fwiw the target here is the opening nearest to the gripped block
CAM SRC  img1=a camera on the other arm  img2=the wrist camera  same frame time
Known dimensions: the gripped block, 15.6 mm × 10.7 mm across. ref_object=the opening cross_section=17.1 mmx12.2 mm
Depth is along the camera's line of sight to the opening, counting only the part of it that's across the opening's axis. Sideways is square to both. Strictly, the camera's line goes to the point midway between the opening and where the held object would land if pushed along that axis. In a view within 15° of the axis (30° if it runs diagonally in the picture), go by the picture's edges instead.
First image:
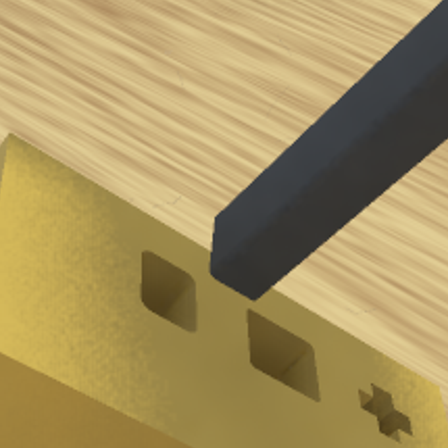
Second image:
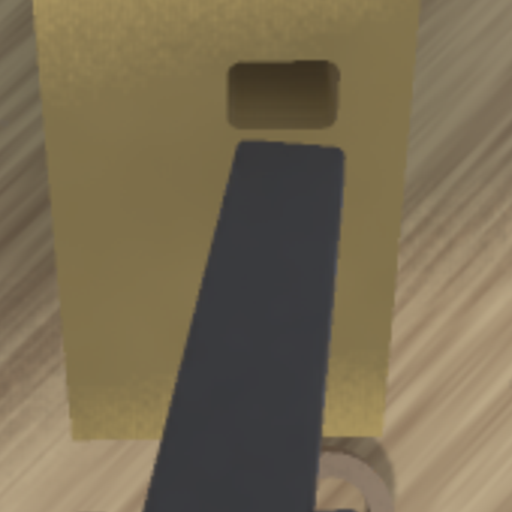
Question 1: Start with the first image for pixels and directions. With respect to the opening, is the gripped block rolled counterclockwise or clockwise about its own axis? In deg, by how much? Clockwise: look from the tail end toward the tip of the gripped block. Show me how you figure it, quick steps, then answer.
Across its tip, its midline runs from (211, 243) to (259, 272)
Matched to the opening, that would run from (211, 243) to (259, 272)
So it's rolled about 0°
Answer: 0°
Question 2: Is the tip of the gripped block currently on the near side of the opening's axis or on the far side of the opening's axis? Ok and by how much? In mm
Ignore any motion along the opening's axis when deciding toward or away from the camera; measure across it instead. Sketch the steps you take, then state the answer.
The first image: tip at (236, 257), opening at (169, 290)
The second image: tip at (289, 173), opening at (283, 95)
Let g be the gap along the axis, d the offset away from the first image's camera, and s the offset to the right in the first image
s ≈ 4.8 mm
In the first image it looks 12.2 mm out along the axis: 0.86 g + 0.51 d - 0.01 s = 12.2
In the second image it looks -0.6 mm across the axis (right is positive): 0.83 d - 0.55 s = -0.6
Solving: g = 12.8 mm, d = 2.5 mm
Answer: 2.5 mm to the far side
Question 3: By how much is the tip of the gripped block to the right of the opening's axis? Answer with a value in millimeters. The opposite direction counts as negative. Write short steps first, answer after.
Tip at (236, 257), opening at (169, 290)
Gap along the axis ≈ 12.8 mm
Pushed straight in, it lands at (193, 303)
Its miss has a component of 26.5 px right
Scale that way ≈ 5.56 px/mm
Offset = 26.5 / 5.56 = 4.8 mm
Answer: 4.8
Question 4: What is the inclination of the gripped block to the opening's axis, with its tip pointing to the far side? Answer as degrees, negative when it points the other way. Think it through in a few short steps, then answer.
If it were straight, the gripped block would be seen about 63° from end-on
It's seen about 54° from end-on
Its tail end leans 63 - 54 = 9° to the near side, so its tip points to the far side
Answer: 9
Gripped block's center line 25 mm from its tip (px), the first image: (328, 175)
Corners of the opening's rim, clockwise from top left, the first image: (141, 246), (195, 277), (197, 336), (140, 305)
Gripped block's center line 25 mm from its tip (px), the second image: (270, 289)
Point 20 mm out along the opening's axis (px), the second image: (293, 172)
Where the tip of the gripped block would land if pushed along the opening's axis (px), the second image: (283, 125)
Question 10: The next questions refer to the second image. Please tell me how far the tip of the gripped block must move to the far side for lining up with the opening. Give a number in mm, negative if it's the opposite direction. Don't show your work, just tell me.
-5.3
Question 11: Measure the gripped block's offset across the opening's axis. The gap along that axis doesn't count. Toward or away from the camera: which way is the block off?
Away from the camera
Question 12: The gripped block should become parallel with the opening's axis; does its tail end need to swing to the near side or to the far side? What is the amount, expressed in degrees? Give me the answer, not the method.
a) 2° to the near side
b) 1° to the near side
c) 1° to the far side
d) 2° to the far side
d
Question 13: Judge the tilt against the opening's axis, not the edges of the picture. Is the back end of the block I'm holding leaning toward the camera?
Yes.
